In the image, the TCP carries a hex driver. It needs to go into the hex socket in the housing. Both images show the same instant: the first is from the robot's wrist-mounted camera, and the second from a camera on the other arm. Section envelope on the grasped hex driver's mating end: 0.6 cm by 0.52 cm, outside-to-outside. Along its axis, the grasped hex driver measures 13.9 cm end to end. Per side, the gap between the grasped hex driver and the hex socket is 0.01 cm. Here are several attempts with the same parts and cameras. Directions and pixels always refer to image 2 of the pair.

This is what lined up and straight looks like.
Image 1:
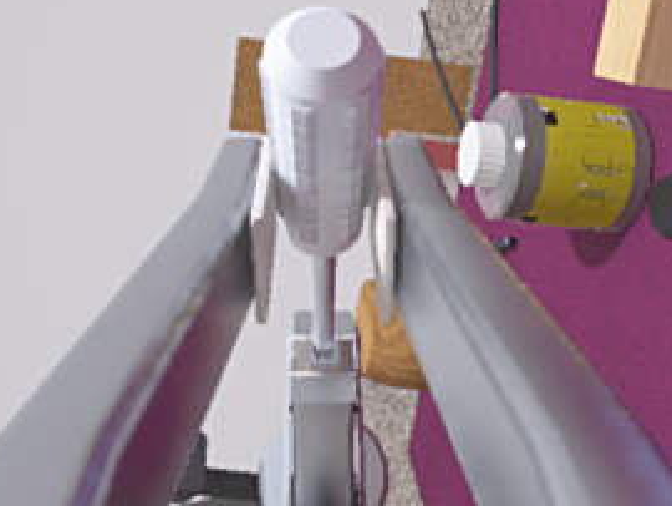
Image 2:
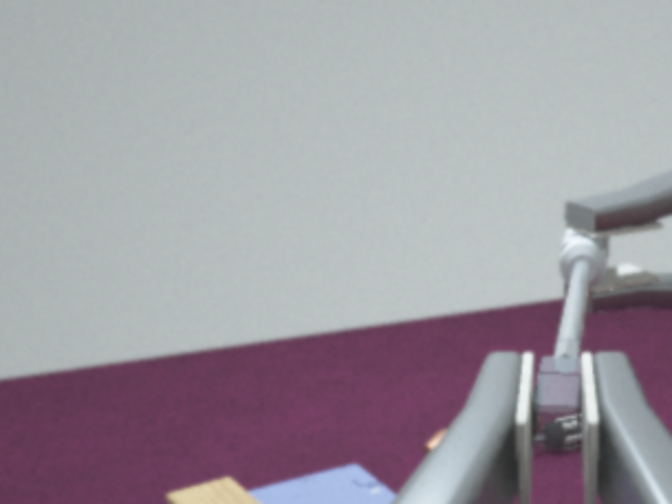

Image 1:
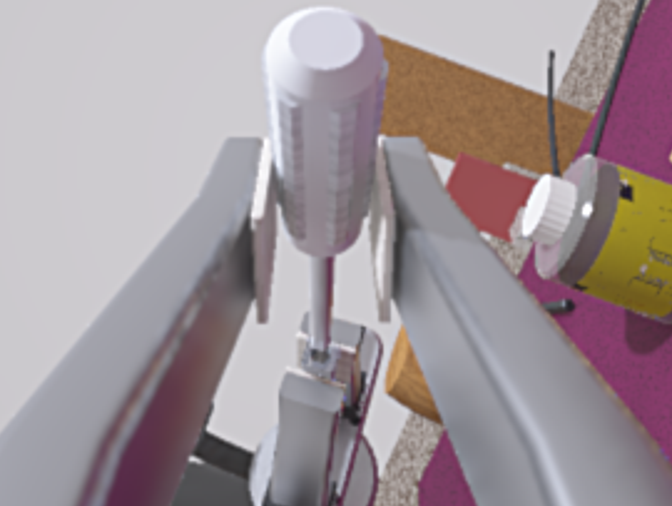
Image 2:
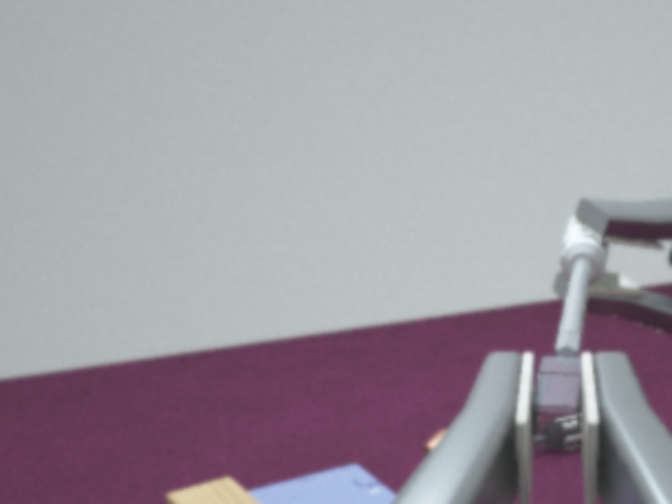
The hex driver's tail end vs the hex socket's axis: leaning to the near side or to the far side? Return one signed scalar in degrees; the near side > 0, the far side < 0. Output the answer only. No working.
-0.5

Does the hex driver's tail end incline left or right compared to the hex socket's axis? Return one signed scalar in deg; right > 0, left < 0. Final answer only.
0.0

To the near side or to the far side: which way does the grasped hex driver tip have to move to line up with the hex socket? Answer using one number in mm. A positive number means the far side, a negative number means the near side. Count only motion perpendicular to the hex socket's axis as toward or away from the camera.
0.0
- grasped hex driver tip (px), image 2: (566, 356)
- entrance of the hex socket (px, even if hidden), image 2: (563, 377)

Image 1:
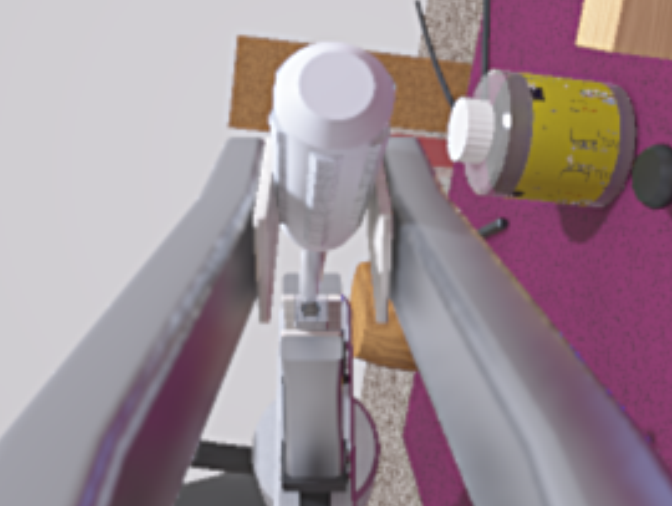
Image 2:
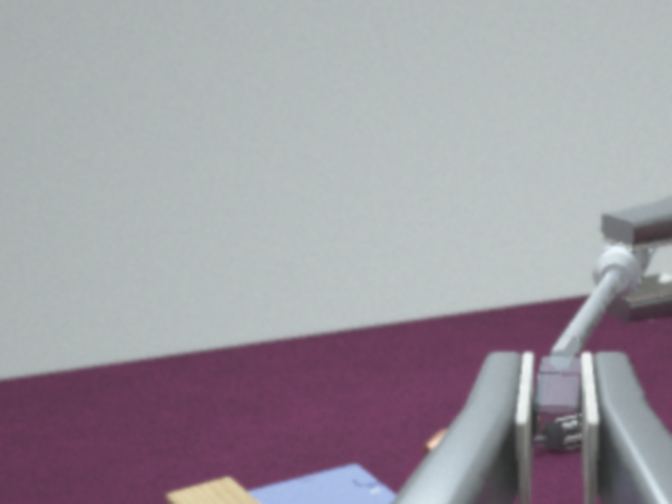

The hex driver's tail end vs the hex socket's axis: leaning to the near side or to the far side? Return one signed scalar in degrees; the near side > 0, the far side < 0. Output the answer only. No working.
-1.0

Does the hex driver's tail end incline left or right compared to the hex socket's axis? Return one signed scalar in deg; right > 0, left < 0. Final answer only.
9.0

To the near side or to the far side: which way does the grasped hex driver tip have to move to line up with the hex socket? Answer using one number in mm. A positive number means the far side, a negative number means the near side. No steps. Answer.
0.3
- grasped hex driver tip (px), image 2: (560, 360)
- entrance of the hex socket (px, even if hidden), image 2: (563, 377)

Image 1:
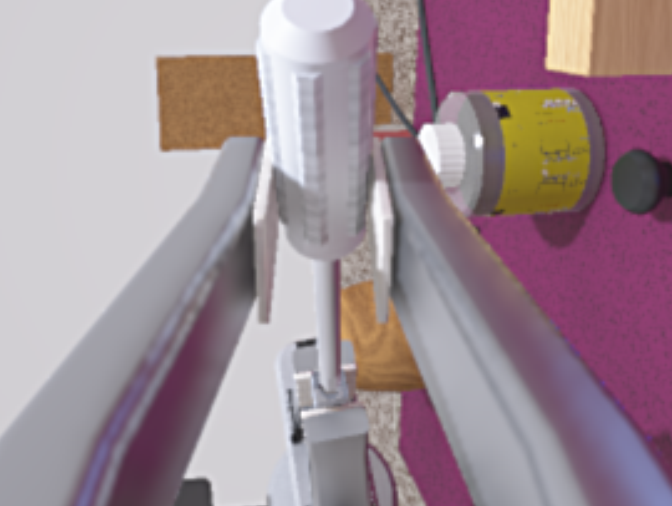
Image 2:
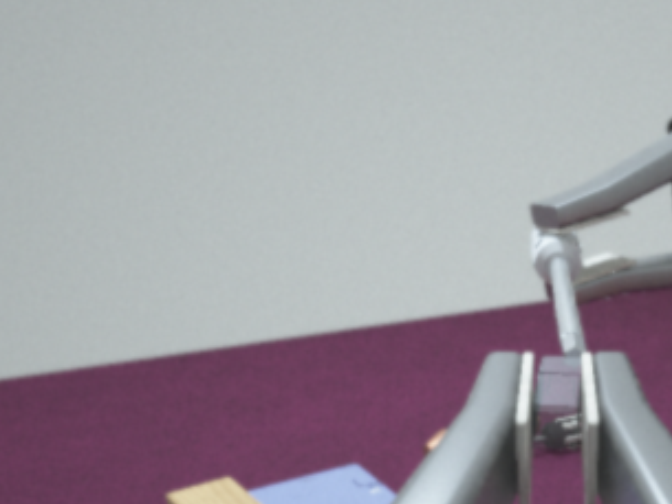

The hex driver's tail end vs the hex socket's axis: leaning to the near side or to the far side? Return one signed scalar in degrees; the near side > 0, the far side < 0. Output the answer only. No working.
-1.2

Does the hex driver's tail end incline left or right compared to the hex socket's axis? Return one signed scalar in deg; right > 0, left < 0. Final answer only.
-7.3

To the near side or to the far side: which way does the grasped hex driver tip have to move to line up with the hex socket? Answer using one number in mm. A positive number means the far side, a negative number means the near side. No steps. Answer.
0.4
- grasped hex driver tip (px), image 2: (575, 357)
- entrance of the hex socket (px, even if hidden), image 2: (563, 377)

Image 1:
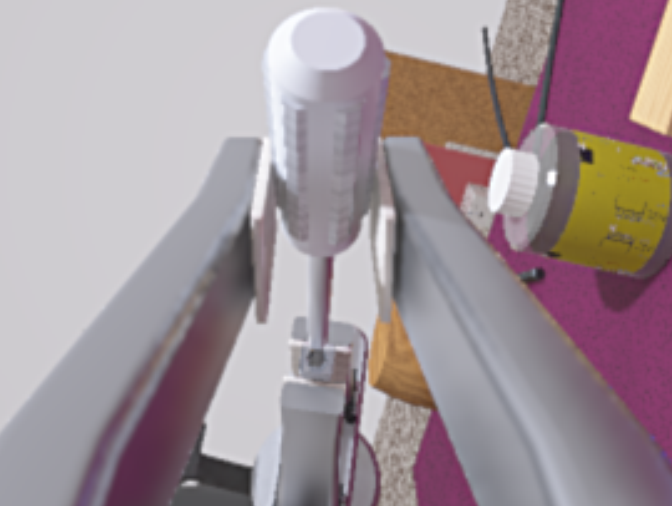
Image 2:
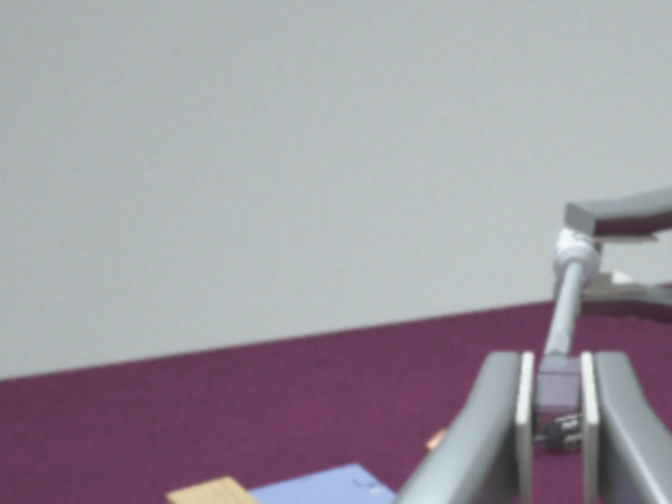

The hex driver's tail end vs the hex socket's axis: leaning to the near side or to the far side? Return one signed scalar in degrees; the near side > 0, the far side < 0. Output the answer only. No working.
-0.9

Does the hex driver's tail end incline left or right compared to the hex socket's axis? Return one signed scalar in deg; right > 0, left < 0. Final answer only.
0.3

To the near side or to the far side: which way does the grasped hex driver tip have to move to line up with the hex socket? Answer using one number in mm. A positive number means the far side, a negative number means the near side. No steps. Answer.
-0.5
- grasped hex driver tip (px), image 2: (555, 360)
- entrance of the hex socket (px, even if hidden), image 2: (563, 377)

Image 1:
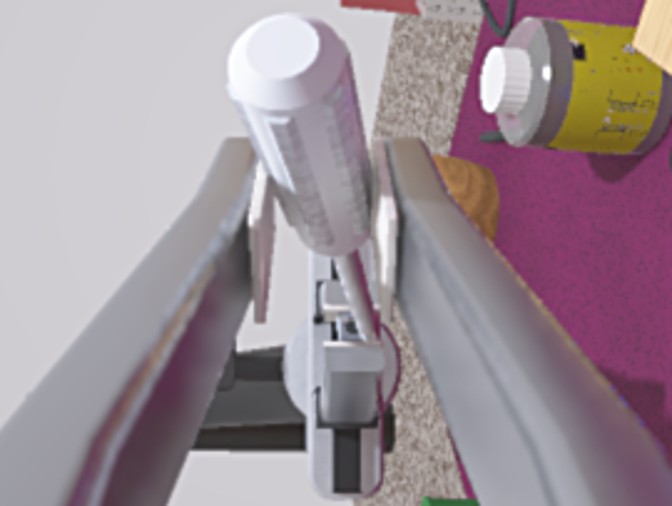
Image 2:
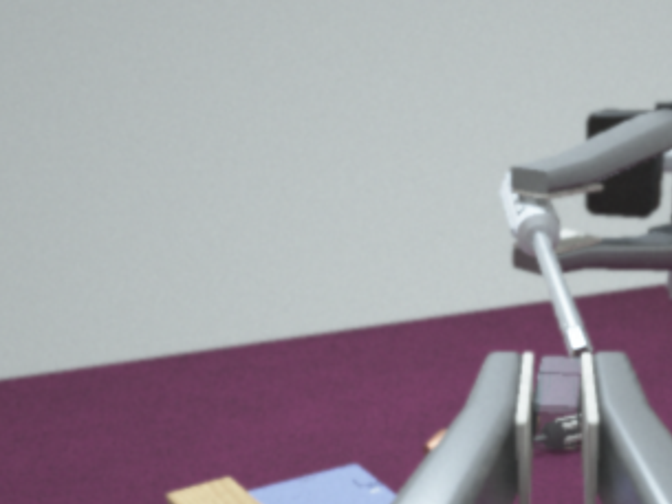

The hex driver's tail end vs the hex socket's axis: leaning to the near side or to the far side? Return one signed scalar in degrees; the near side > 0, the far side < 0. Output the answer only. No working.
6.3

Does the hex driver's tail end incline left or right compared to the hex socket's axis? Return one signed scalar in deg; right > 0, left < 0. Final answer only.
-14.5

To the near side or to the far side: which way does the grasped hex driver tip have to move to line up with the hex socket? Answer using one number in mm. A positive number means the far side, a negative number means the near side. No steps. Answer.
-3.2
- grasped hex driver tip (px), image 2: (582, 355)
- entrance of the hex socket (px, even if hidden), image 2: (563, 377)
